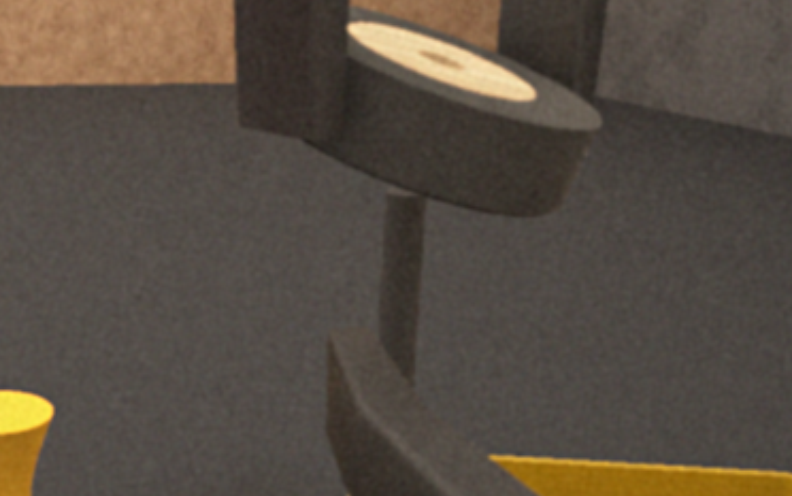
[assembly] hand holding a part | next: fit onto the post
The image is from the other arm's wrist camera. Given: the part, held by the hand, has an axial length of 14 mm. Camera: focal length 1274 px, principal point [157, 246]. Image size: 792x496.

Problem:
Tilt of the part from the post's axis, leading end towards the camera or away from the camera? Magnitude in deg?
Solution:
6.1° away
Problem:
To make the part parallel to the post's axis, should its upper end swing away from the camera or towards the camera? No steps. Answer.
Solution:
Away
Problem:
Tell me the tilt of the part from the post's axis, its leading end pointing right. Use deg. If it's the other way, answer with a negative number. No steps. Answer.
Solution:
-18.0
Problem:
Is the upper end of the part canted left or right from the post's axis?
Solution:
Right
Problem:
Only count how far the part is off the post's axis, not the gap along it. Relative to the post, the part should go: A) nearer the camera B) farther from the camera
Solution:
B
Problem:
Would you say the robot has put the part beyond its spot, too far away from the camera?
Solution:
No
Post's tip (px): [406, 192]
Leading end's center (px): [406, 144]
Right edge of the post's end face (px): [427, 193]
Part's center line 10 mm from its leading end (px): [430, 85]
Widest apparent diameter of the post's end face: 41 px
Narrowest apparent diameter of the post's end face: 8 px
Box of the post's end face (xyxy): [386, 188, 427, 196]
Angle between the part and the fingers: 18.9°
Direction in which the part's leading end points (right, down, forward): [-0.30, 0.88, 0.38]
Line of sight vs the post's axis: 79.3°
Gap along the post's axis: 14 mm
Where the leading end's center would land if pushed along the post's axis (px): [400, 233]
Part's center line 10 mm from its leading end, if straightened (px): [410, 80]
